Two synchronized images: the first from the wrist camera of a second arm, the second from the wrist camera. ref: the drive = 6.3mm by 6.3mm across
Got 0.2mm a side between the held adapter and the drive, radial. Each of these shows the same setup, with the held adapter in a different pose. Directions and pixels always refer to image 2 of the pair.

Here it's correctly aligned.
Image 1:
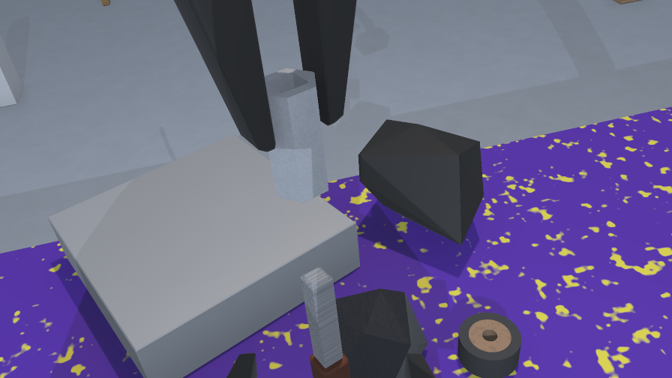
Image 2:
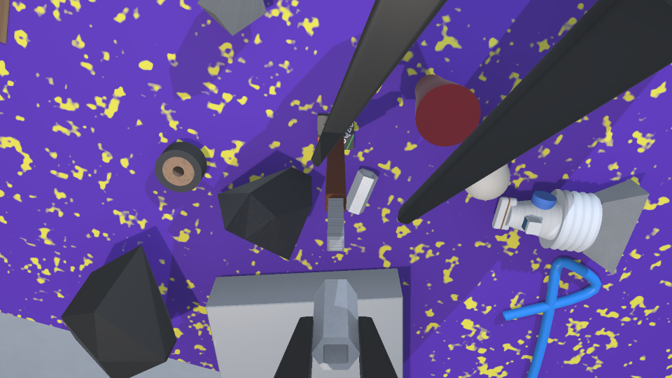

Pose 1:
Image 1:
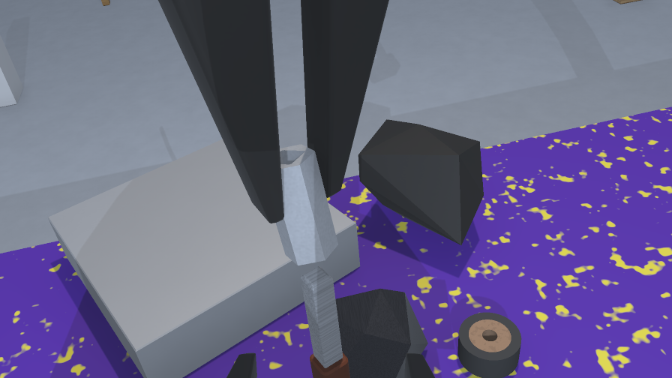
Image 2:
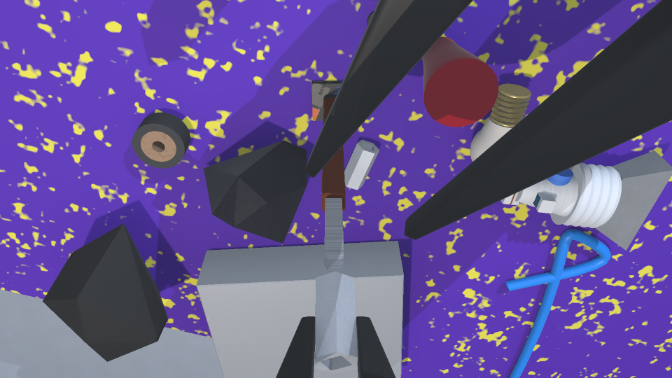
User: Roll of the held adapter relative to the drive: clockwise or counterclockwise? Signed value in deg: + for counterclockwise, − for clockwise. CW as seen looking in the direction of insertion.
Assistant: 28
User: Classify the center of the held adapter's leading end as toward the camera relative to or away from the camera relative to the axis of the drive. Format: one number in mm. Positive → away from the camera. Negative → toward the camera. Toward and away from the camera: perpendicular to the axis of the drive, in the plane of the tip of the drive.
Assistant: 0
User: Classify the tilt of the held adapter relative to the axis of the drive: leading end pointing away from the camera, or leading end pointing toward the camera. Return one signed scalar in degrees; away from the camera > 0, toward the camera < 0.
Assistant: -11
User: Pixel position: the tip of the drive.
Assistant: (334, 263)
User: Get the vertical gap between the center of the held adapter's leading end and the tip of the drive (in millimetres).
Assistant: 9

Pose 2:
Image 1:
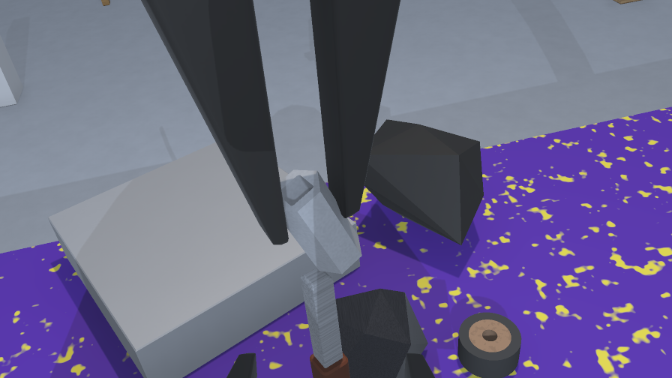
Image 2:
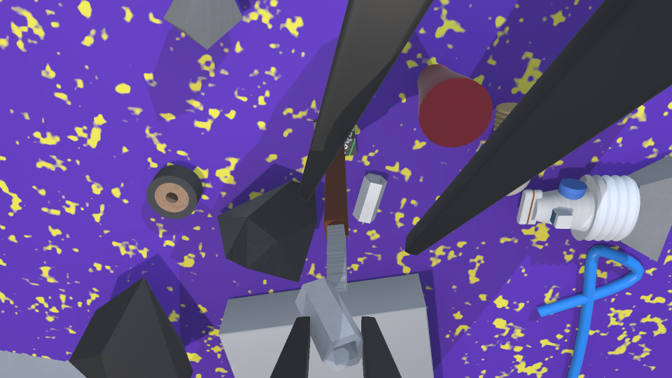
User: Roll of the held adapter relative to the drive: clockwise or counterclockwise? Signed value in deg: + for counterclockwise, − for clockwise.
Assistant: 0
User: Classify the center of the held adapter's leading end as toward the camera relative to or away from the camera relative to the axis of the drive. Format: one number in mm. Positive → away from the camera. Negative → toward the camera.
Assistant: 0
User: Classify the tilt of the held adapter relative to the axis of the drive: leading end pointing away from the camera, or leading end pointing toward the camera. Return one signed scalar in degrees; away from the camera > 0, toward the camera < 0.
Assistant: 1
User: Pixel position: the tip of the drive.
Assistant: (337, 286)
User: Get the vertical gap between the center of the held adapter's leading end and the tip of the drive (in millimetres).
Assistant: 4

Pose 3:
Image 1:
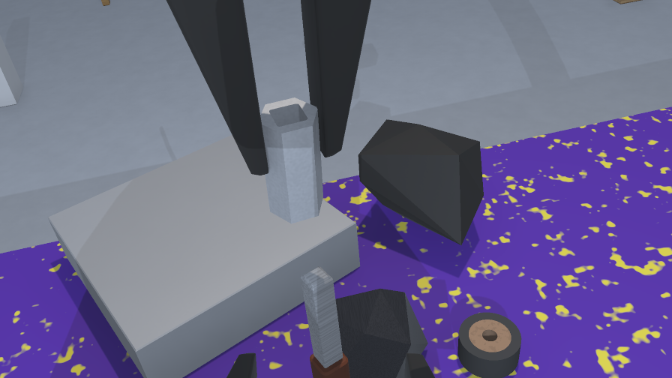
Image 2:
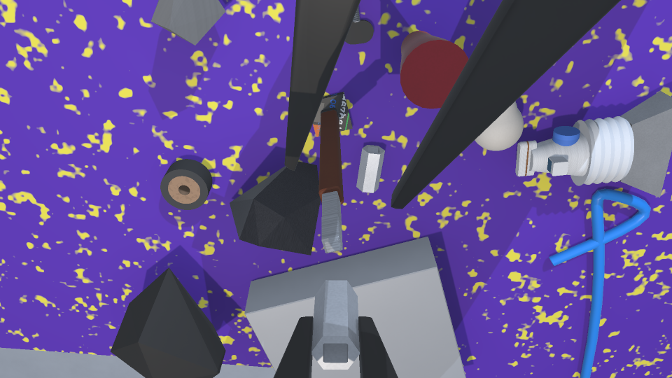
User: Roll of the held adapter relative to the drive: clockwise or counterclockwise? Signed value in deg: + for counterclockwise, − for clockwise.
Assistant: -14
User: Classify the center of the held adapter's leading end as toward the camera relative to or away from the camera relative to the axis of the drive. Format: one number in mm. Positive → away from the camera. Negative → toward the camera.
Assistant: 4
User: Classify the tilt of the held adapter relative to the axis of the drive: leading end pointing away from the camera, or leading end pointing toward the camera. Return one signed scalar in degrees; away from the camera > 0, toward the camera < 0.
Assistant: 6
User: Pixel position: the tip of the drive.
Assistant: (332, 246)
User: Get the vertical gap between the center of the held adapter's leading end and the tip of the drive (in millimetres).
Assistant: 21
